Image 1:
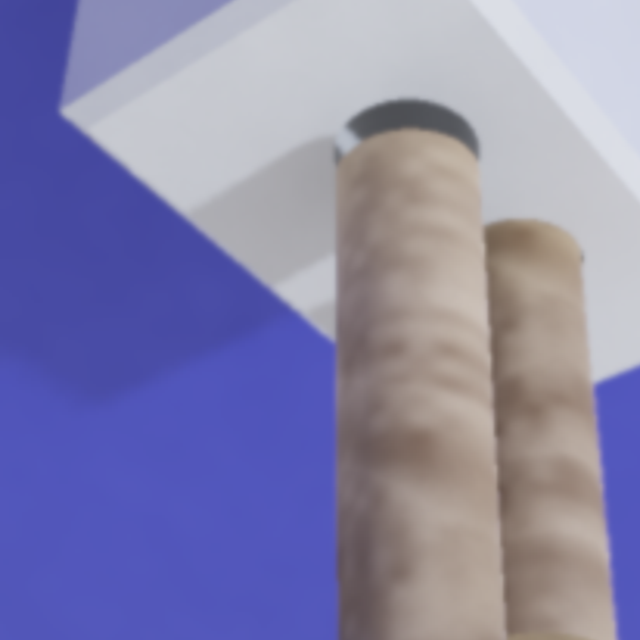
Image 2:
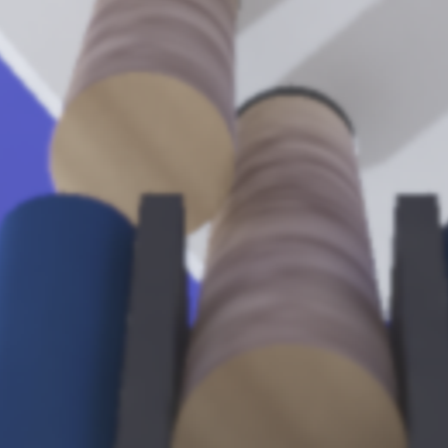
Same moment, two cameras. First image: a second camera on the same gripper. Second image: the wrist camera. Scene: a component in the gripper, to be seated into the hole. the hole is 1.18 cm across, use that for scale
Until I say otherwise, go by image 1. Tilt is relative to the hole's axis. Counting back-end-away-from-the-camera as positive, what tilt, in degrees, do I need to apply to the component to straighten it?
-6.9 degrees
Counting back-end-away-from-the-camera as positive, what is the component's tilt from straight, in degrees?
6.9 degrees
